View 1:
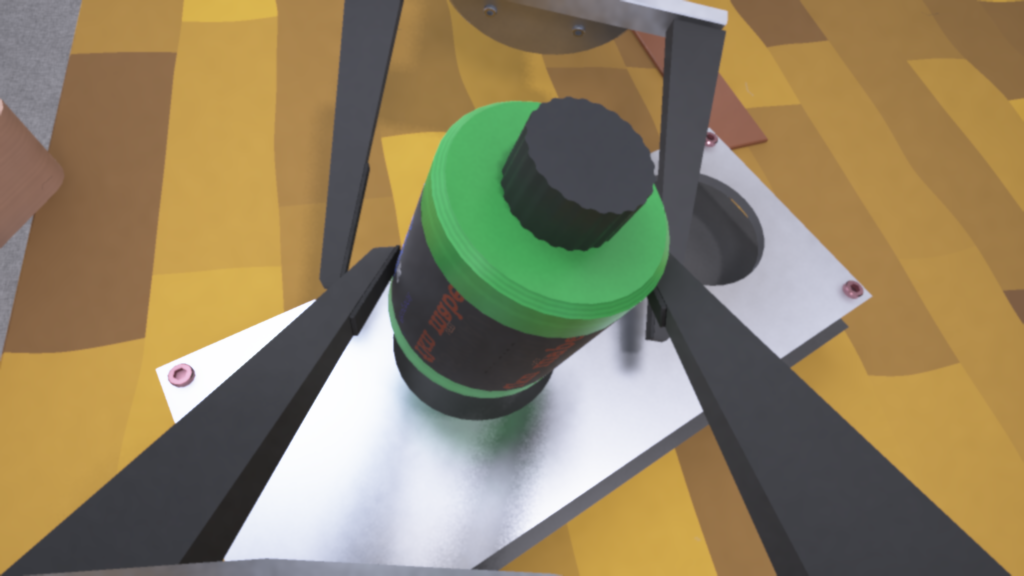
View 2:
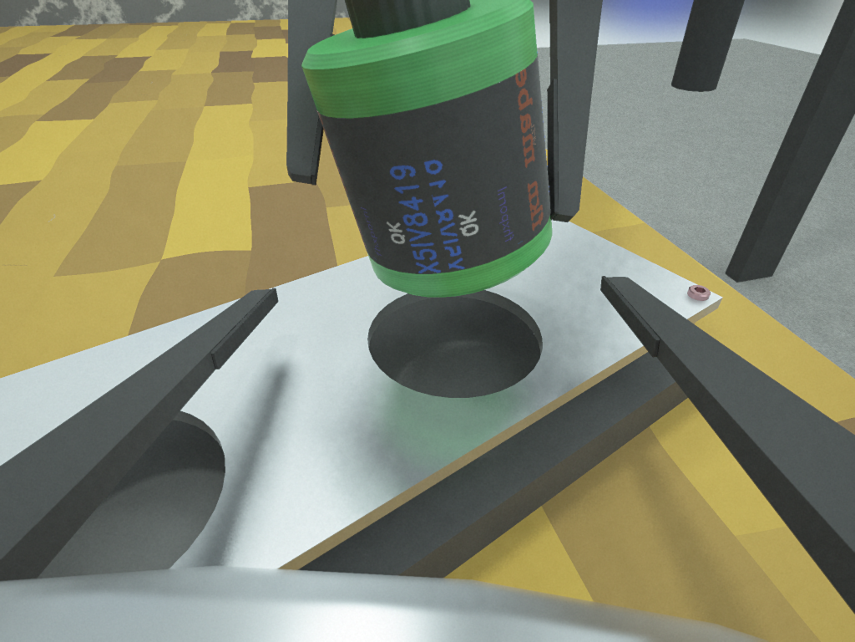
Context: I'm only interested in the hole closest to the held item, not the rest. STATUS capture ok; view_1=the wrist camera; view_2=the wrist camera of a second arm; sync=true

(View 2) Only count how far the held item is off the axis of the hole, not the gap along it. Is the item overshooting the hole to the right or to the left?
right

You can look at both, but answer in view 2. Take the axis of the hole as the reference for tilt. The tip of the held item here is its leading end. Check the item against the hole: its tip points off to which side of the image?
Right

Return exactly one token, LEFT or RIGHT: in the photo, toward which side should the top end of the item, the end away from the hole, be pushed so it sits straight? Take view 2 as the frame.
RIGHT

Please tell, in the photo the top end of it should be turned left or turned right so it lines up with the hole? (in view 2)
right

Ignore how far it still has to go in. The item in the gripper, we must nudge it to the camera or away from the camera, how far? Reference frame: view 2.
To the camera, 4 mm.
